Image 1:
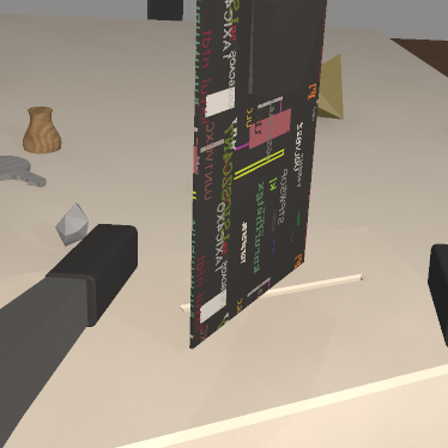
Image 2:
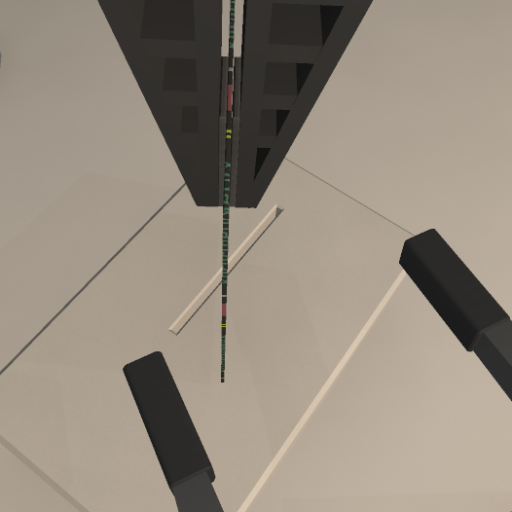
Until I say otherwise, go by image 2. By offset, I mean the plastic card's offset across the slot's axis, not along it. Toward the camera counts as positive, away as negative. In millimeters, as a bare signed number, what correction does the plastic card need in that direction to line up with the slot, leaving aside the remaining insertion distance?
-11.4
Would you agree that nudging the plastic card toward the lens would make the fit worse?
Yes
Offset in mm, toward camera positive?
11.4 mm
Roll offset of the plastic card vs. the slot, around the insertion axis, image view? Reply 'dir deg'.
ccw 35.4
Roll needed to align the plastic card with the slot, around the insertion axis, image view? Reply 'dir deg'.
cw 35.4
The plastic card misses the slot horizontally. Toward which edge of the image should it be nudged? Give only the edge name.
right
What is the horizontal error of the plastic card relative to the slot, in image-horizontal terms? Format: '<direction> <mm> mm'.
left 0.9 mm
